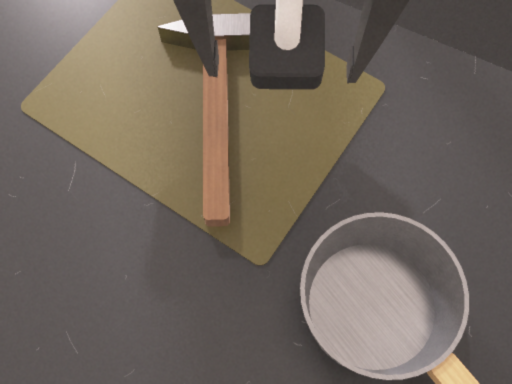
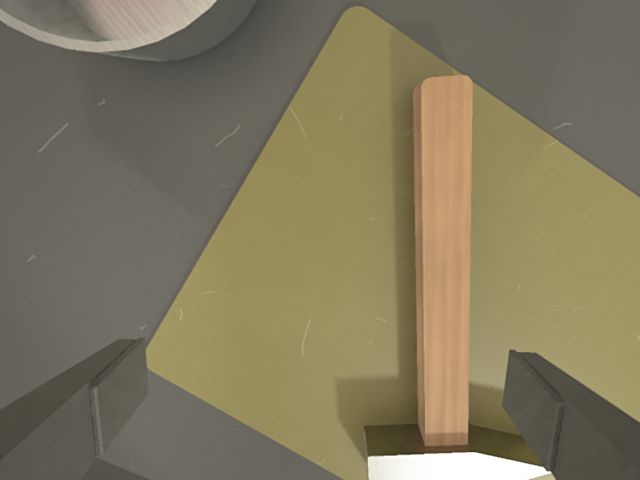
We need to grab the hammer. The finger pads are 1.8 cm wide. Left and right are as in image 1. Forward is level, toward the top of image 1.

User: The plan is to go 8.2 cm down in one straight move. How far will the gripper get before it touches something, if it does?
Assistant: All the way
